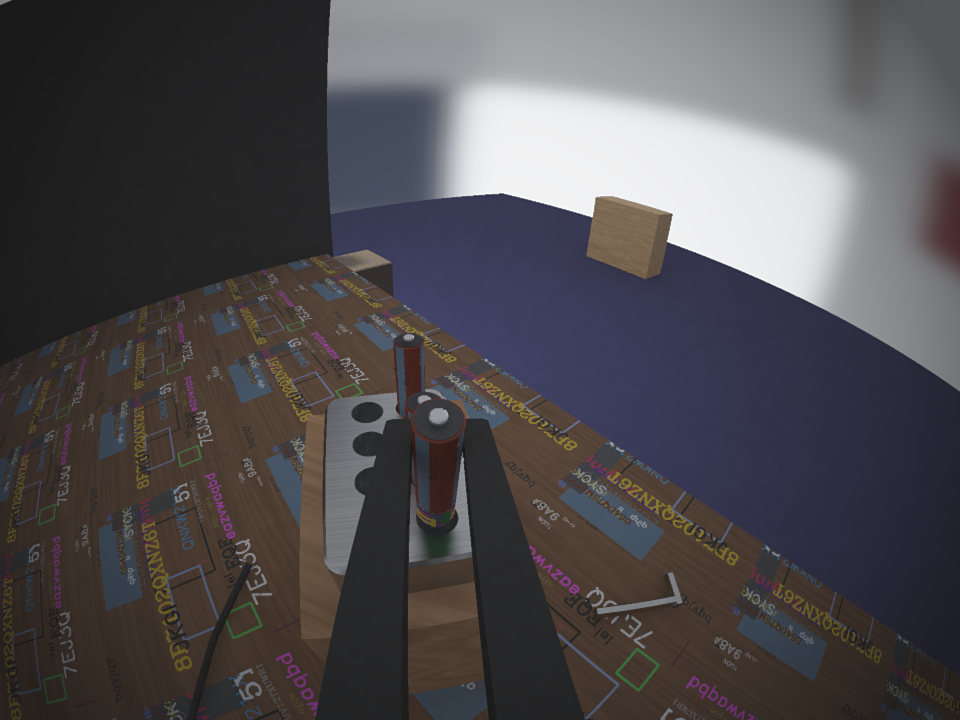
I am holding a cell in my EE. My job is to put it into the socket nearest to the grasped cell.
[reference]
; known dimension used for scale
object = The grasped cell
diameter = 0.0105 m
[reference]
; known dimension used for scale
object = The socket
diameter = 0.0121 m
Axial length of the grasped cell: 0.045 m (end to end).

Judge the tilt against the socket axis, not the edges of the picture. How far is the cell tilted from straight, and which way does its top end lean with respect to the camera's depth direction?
13 degrees, top end toward the camera

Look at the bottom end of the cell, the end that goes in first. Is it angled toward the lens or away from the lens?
away

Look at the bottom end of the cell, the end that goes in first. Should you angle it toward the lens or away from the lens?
toward
